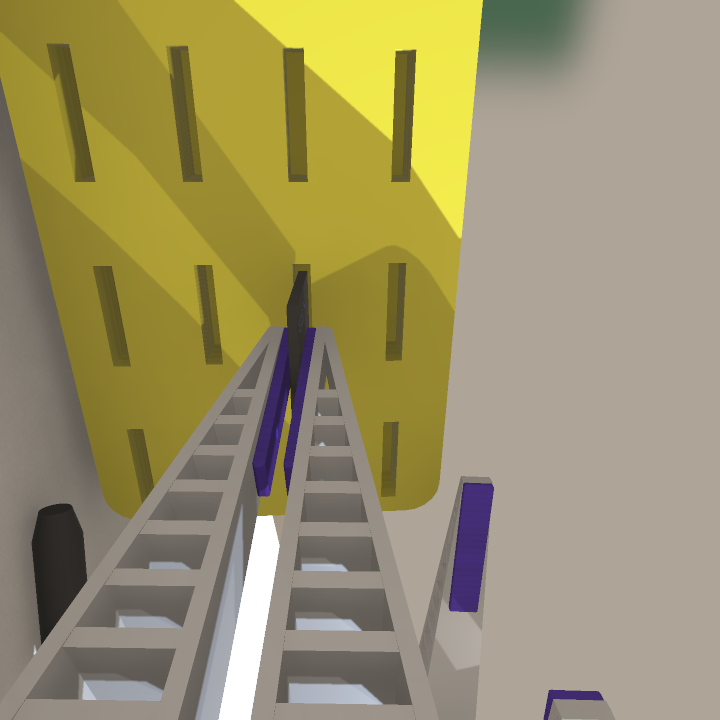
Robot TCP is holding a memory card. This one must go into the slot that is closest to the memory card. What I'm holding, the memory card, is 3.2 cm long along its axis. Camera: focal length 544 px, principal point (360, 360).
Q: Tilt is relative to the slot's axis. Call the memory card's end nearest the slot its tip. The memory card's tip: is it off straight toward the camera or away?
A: Away, by 4°.
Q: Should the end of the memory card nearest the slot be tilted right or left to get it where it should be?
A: left
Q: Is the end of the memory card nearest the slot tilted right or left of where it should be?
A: right
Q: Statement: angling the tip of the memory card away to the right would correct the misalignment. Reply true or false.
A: false
